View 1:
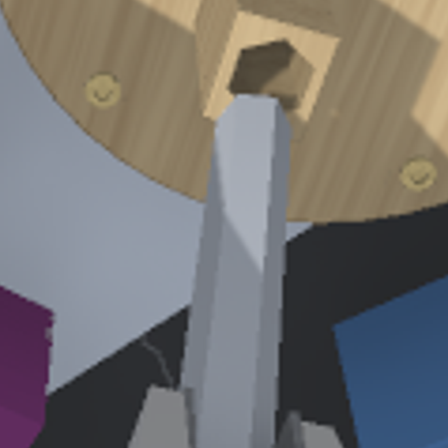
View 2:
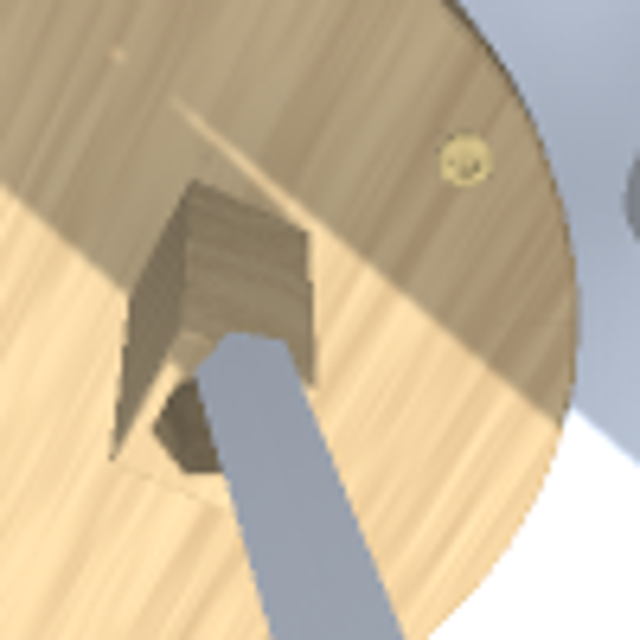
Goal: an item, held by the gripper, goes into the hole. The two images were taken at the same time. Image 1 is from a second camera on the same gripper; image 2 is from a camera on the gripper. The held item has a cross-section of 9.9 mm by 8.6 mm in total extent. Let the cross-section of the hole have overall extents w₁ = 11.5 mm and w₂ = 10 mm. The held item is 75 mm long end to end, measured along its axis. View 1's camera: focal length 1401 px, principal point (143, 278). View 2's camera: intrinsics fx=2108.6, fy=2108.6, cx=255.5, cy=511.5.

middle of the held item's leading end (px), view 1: (253, 124)
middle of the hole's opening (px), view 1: (271, 79)
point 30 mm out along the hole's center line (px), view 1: (292, 184)
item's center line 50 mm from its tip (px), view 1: (229, 371)
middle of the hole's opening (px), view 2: (212, 427)
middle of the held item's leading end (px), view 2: (246, 380)
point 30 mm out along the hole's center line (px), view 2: (206, 608)
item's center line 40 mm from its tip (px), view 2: (318, 585)
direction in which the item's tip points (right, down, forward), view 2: [-0.13, -0.43, 0.89]
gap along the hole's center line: 0.9 mm
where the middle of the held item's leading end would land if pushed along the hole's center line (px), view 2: (246, 375)
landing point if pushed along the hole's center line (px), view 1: (253, 121)
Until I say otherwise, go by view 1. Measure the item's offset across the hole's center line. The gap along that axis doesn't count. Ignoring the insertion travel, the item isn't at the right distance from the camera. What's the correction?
Bring it closer to the camera.
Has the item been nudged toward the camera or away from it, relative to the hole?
Away from it
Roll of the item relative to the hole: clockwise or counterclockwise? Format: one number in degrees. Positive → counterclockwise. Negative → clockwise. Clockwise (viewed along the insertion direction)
-17
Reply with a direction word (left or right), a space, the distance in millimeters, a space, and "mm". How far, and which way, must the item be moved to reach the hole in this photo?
right 3.3 mm
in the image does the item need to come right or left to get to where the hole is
right
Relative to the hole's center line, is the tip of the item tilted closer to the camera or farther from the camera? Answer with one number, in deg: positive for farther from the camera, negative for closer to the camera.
-5
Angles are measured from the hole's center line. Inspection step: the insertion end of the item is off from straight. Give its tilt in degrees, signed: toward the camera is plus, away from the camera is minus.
5°
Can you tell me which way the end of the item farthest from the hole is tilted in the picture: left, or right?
Left
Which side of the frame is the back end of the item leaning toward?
Left
